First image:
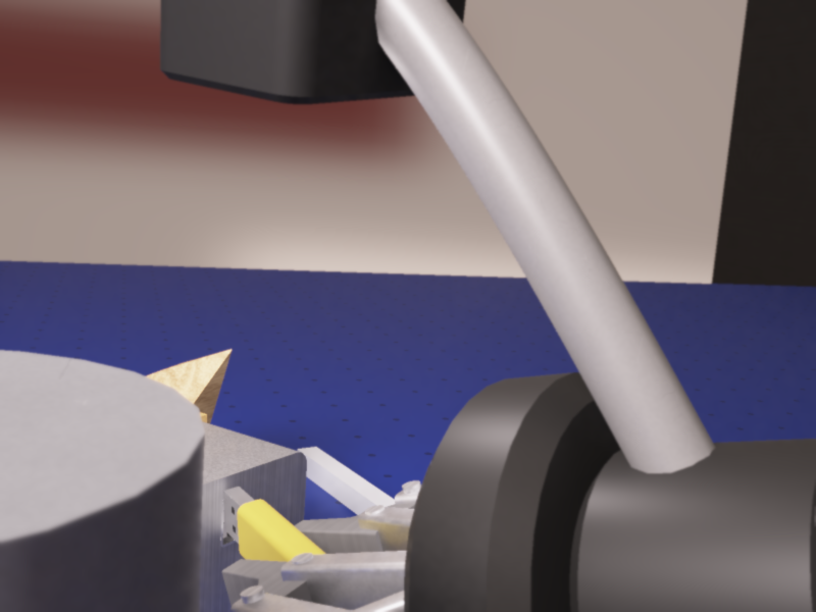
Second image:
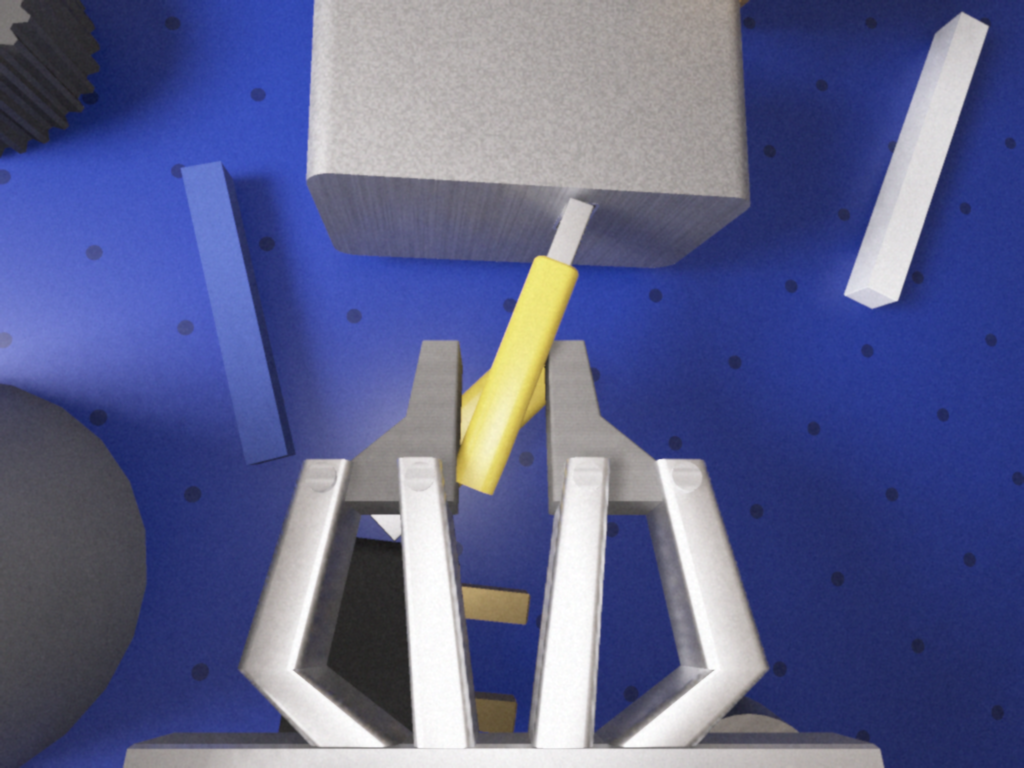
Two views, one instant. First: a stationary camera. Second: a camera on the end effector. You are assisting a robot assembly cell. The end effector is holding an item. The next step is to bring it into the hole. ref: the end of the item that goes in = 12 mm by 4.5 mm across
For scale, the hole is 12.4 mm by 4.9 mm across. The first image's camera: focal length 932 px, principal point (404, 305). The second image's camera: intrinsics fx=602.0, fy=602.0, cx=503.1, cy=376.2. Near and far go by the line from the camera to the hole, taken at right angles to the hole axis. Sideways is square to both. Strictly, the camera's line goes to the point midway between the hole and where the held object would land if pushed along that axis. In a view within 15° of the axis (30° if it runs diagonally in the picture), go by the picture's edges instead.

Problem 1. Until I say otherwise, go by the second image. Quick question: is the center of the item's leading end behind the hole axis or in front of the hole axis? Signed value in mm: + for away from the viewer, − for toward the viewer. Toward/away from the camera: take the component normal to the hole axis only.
-3.5
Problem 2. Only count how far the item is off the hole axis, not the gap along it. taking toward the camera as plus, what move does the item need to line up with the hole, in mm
-3.5 mm
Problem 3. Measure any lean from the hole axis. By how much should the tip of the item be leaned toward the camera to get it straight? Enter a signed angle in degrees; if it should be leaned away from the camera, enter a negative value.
3°
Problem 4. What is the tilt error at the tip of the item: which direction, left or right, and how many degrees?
Right, 21°
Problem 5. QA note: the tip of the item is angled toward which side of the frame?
Right
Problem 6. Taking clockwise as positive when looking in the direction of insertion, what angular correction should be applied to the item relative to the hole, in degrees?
8°
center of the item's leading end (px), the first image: (232, 508)
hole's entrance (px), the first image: (230, 520)
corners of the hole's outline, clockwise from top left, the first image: (224, 500), (237, 495), (235, 539), (222, 545)
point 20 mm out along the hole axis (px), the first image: (287, 542)
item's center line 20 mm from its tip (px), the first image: (266, 540)
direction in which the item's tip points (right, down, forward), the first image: [-0.56, -0.21, 0.80]
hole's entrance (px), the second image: (574, 217)
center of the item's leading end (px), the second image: (578, 214)
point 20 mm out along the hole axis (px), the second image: (576, 319)
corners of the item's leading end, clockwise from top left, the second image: (570, 196), (594, 205), (585, 231), (563, 223)
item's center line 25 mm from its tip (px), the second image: (529, 338)
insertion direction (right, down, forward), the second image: [0.00, -0.99, 0.13]
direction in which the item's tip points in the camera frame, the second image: [0.36, -0.92, 0.13]
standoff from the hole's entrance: 0.9 mm
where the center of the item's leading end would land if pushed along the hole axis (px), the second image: (578, 209)
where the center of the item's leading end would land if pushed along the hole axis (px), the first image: (230, 507)
